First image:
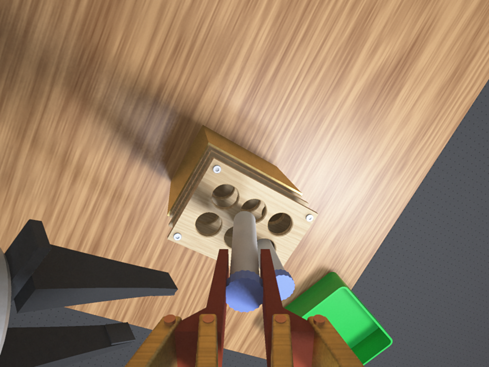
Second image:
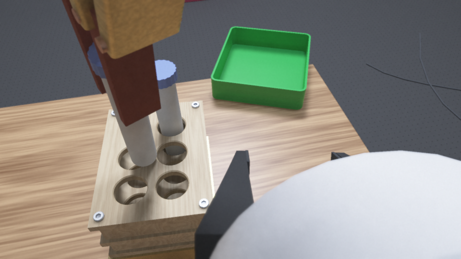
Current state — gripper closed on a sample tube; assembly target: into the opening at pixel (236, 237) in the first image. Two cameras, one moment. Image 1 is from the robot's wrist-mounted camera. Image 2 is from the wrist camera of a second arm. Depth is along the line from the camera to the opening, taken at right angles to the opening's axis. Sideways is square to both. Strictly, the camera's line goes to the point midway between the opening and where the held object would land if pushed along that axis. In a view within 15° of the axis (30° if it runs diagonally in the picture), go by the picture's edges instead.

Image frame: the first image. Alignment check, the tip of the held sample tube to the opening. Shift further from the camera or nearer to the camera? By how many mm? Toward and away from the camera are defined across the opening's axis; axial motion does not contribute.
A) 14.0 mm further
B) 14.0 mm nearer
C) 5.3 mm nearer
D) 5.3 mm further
A
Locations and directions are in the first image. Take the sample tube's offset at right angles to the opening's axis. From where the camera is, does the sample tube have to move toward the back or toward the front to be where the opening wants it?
back
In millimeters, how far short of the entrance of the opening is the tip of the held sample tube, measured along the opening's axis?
4.5 mm
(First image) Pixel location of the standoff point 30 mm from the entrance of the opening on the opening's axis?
(243, 259)
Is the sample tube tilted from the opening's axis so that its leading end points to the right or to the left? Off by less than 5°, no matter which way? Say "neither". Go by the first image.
right
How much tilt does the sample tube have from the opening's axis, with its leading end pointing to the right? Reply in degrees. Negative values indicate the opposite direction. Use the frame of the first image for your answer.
9
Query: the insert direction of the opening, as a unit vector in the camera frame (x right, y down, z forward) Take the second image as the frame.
[0.01, 0.68, 0.74]
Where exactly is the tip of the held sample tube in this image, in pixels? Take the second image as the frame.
(144, 156)
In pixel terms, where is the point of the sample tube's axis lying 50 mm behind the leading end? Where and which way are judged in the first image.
(244, 256)
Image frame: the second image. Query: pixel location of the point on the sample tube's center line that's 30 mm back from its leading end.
(136, 129)
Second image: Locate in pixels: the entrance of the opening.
(171, 152)
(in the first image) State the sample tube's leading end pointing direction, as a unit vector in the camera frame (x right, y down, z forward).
[0.00, -0.31, 0.95]
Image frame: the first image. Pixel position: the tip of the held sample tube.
(244, 220)
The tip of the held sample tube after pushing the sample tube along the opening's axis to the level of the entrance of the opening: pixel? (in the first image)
(243, 217)
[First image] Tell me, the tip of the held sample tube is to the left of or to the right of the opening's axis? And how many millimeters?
right, 9.7 mm
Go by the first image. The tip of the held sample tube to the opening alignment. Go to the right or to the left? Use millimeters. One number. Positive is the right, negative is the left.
-9.7
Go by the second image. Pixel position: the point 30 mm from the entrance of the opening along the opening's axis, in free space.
(163, 120)
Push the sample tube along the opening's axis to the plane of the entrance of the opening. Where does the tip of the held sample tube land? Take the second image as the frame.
(145, 160)
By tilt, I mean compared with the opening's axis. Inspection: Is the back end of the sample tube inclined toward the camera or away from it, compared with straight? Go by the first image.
The back end is inclined 4° toward the camera.
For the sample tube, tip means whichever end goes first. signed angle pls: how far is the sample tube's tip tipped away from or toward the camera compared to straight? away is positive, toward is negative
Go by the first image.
+4°
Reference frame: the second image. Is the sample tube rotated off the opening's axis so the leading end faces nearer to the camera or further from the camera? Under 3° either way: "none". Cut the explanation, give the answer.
further
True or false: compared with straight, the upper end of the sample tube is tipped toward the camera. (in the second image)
True
